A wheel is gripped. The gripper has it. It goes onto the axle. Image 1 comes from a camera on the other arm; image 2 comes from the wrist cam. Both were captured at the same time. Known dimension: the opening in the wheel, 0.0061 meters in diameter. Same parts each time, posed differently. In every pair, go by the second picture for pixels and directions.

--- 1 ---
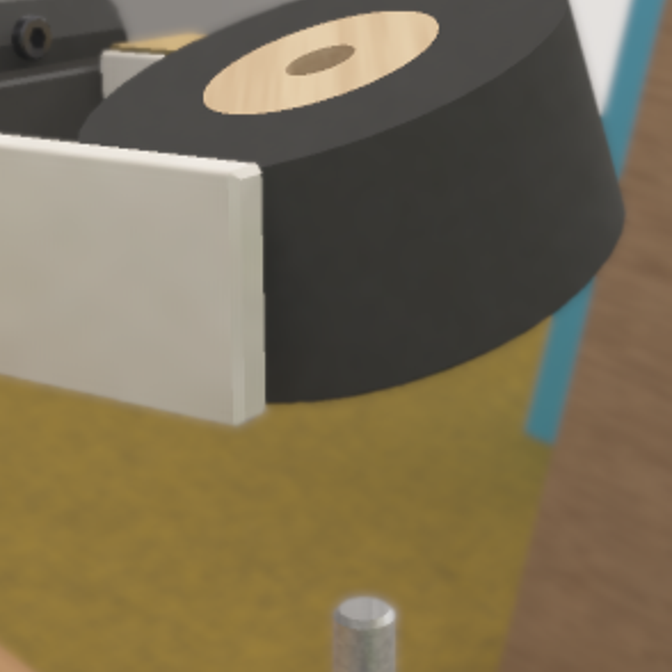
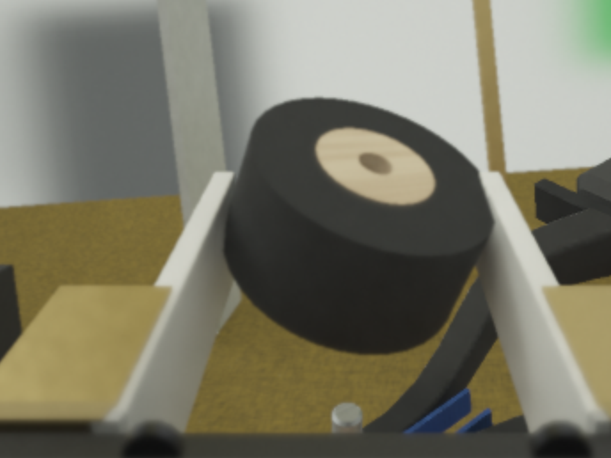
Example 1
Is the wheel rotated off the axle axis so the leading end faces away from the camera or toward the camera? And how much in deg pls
away, 10°
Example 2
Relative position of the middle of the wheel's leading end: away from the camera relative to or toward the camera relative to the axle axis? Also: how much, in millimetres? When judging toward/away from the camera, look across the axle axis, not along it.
away, 1.8 mm
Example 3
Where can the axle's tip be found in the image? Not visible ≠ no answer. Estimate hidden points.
[347, 412]

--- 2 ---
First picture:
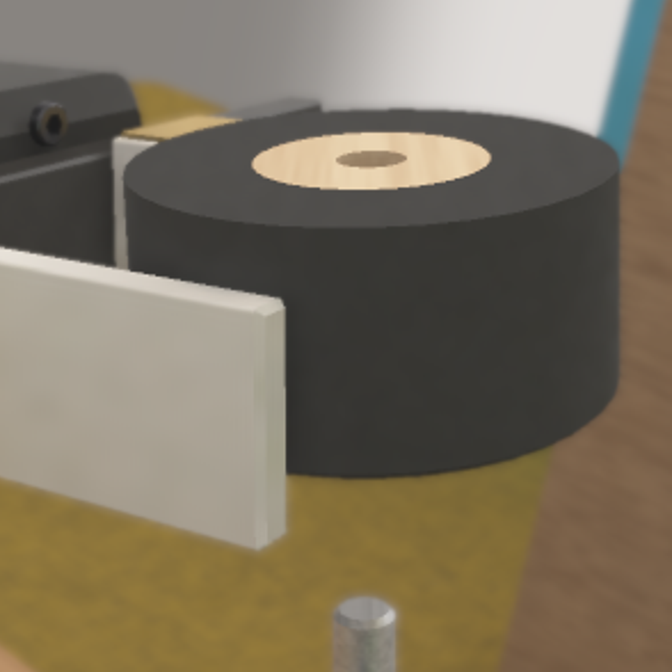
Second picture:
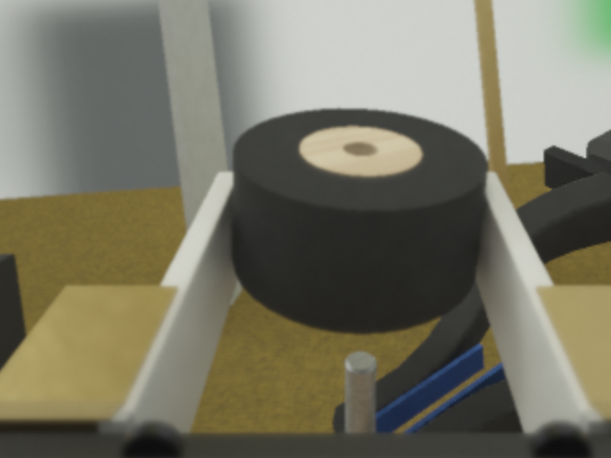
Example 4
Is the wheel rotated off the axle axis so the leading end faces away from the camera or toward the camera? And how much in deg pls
0°
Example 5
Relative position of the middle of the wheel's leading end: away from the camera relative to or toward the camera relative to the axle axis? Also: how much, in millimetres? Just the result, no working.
away, 0.7 mm
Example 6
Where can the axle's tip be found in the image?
[360, 360]

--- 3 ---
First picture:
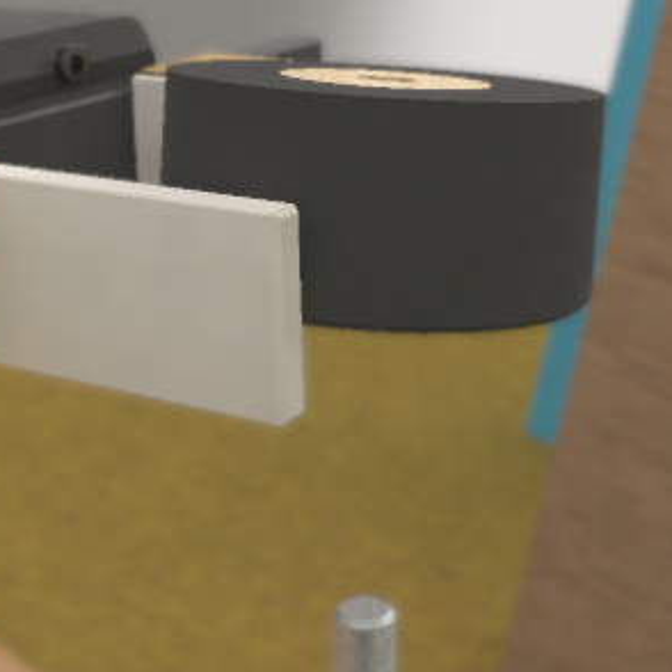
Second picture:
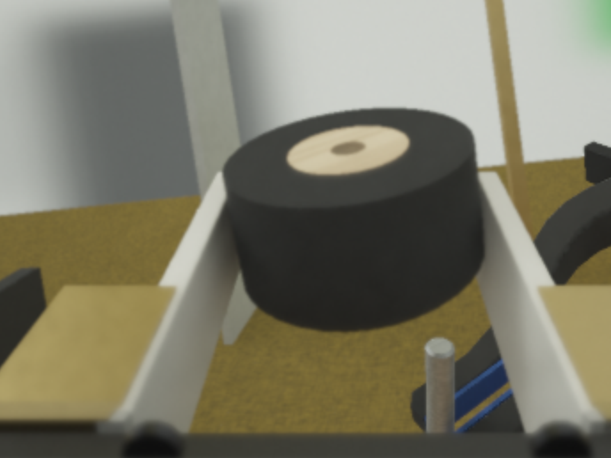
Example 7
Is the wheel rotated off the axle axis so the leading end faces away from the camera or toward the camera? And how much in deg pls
toward, 1°
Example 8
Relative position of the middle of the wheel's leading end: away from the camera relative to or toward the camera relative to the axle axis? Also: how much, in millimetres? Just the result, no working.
toward, 8.6 mm
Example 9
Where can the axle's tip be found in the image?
[439, 345]

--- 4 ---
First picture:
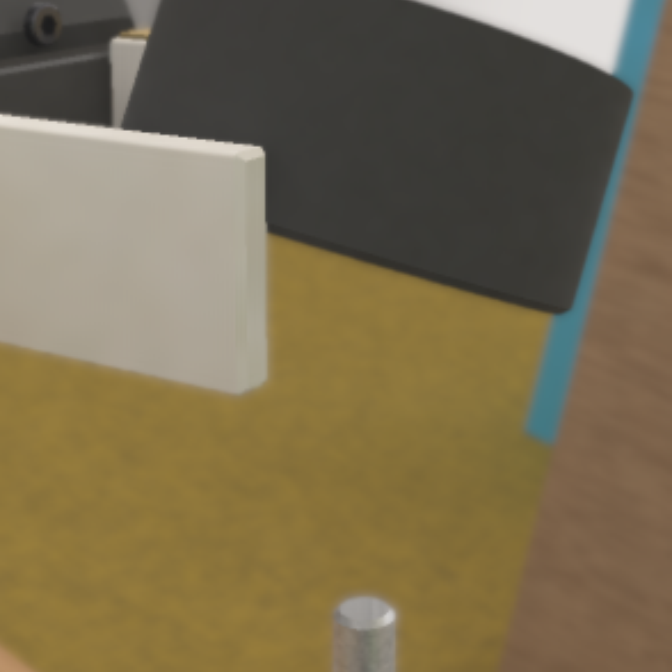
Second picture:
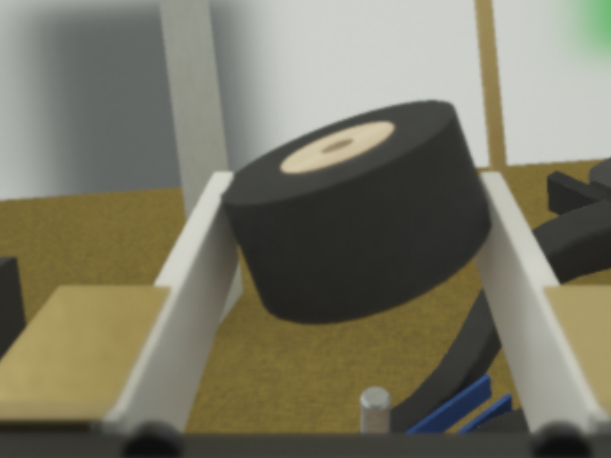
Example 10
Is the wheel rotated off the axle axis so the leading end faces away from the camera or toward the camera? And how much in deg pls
toward, 7°
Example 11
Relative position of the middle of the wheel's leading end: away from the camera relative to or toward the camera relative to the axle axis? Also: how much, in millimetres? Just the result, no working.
toward, 2.9 mm
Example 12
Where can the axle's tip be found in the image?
[375, 395]
